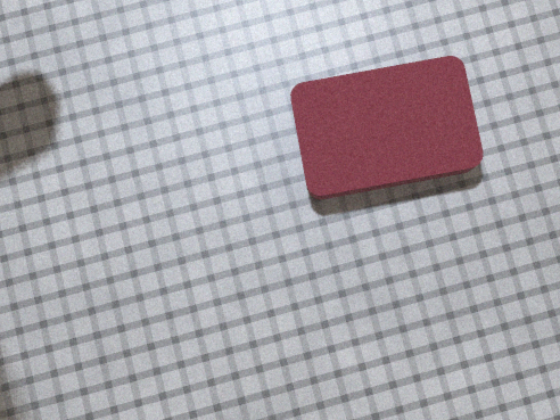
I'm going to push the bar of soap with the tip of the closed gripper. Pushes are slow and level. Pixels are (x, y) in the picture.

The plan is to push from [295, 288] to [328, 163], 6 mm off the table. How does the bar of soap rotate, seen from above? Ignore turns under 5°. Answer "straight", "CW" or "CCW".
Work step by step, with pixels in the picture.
In the picture, it goes mostly up.
The center of mass is at [384, 128].
The push's line passes left of the center of mass.
Pushing up, left of the center of mass, turns it clockwise.
Answer: CW
